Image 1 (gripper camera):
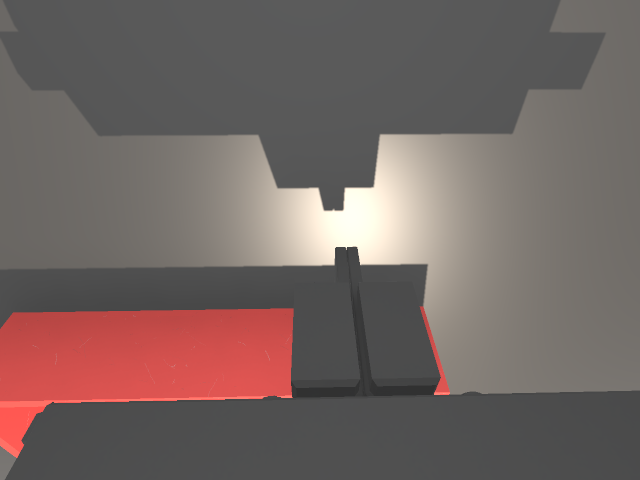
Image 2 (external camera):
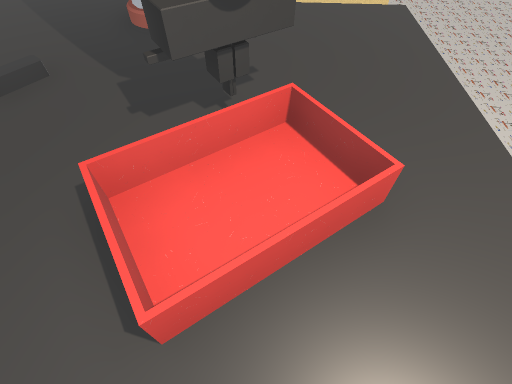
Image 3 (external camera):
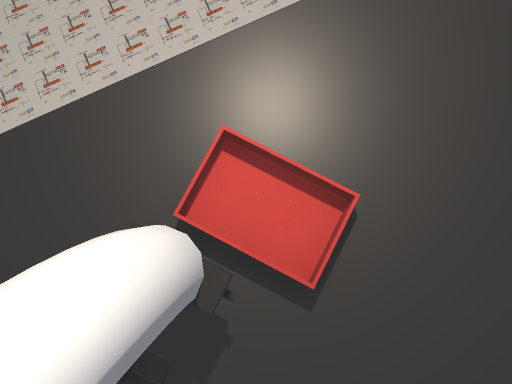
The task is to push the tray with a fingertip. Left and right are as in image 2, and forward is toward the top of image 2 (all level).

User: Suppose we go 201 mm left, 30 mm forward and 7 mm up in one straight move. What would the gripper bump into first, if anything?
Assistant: Nothing
